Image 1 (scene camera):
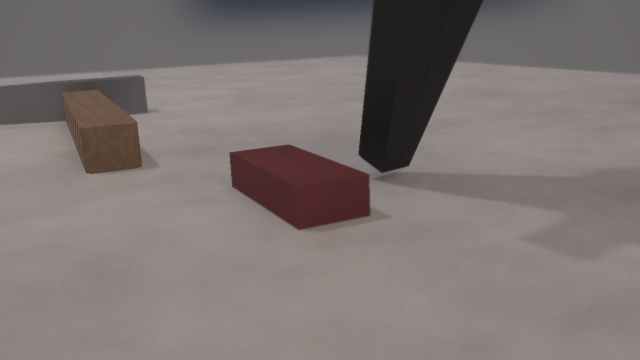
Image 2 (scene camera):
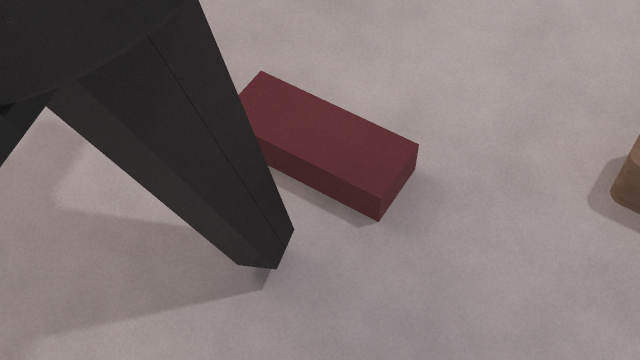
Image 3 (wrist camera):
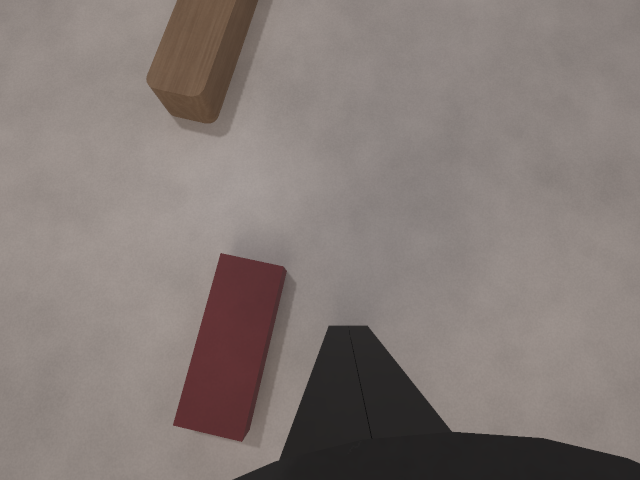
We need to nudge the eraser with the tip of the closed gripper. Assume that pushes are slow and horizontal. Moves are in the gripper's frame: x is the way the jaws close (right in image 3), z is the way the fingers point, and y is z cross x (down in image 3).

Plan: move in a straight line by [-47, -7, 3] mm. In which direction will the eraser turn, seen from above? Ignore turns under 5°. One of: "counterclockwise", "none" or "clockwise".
counterclockwise
